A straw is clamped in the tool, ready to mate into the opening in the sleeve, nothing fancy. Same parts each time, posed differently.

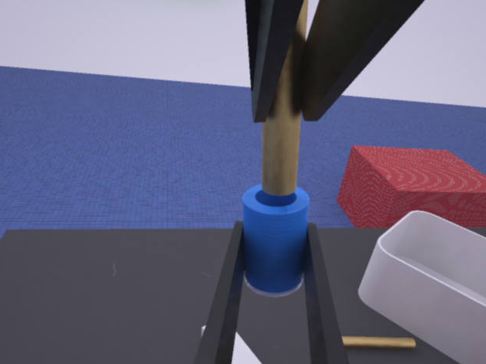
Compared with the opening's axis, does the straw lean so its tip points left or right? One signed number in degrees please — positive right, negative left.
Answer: -0.2
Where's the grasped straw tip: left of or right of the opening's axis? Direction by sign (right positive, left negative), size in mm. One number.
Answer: 0.8
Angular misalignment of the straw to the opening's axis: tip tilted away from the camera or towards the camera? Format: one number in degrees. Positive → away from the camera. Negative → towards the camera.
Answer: 0.0
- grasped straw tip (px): (278, 187)
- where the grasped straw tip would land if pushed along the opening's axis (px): (278, 196)
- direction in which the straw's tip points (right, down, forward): [0.00, 0.84, 0.55]

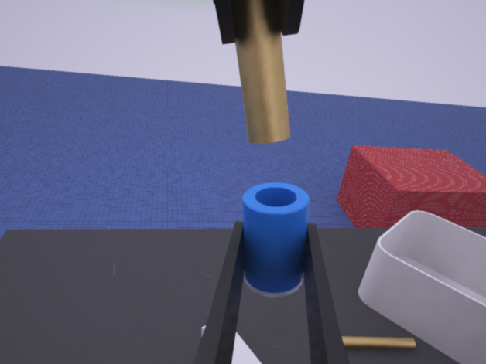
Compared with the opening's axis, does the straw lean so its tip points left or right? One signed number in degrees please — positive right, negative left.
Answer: 7.5
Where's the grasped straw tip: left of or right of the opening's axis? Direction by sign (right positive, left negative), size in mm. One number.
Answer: -2.2
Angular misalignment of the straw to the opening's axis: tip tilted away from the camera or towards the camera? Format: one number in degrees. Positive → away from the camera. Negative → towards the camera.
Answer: -8.2
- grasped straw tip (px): (269, 138)
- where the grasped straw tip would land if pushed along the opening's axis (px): (268, 215)
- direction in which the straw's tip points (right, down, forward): [0.13, 0.90, 0.42]

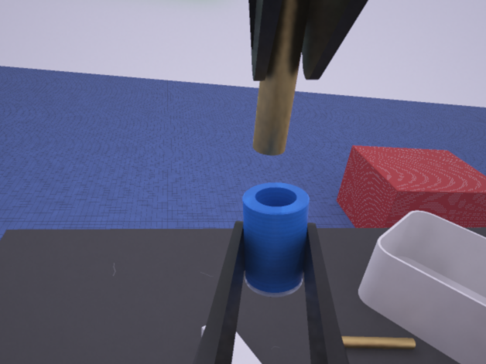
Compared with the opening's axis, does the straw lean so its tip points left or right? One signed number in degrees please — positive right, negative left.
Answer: -6.5
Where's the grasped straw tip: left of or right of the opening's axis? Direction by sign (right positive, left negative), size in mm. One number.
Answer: -2.6
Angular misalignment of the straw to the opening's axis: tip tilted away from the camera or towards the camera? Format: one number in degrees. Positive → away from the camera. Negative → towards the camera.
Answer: 6.1
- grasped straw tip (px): (268, 147)
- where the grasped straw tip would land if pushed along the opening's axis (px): (268, 179)
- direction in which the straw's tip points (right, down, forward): [-0.11, 0.76, 0.64]

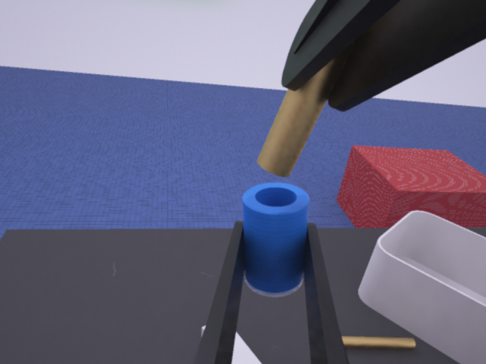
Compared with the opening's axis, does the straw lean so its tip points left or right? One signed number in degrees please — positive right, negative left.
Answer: -22.5
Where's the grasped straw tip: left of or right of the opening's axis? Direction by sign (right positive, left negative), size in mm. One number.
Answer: -0.9
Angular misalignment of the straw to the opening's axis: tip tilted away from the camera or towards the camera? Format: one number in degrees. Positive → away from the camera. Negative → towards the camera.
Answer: -3.2
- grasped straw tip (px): (273, 167)
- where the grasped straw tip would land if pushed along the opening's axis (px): (272, 199)
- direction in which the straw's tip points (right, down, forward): [-0.38, 0.79, 0.48]

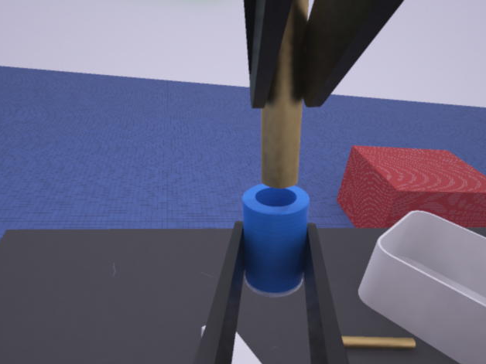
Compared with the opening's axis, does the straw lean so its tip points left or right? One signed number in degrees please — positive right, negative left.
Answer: 0.0
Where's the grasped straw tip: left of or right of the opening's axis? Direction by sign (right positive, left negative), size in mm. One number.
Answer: 0.9
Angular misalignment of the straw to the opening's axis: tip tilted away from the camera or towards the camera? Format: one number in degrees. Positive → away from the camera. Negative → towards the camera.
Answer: 0.0
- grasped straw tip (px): (279, 180)
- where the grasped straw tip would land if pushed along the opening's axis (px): (278, 203)
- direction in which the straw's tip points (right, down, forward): [0.00, 0.84, 0.55]

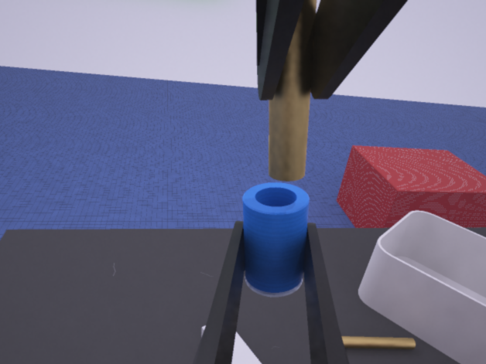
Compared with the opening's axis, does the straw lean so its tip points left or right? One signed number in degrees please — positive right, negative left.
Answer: 0.3
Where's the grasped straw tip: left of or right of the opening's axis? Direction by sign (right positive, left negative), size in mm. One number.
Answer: 3.0
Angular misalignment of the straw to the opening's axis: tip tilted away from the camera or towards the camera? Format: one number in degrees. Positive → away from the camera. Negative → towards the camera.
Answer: 0.1
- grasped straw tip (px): (286, 173)
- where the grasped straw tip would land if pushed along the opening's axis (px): (285, 201)
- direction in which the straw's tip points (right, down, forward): [0.01, 0.84, 0.55]

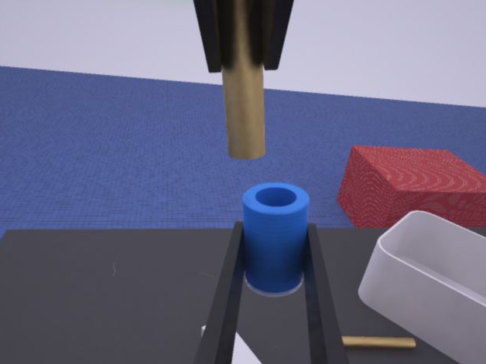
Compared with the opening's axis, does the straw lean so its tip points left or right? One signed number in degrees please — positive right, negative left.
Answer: 1.8
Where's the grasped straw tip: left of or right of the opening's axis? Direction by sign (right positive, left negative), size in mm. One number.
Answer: -8.9
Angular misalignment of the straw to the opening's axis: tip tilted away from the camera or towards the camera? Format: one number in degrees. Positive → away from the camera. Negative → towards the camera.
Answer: -3.0
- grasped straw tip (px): (246, 153)
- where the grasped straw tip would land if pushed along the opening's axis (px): (247, 199)
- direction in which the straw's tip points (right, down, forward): [0.03, 0.86, 0.50]

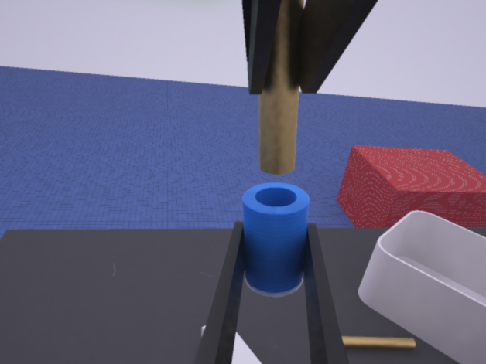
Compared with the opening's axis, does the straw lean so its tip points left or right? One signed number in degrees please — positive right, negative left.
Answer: 0.0
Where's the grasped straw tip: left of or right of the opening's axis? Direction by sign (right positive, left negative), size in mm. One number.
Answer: 0.0
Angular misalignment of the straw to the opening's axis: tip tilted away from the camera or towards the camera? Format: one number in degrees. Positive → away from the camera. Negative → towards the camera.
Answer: 0.0
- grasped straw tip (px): (276, 167)
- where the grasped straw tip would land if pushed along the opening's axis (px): (275, 196)
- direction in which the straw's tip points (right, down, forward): [0.00, 0.84, 0.55]
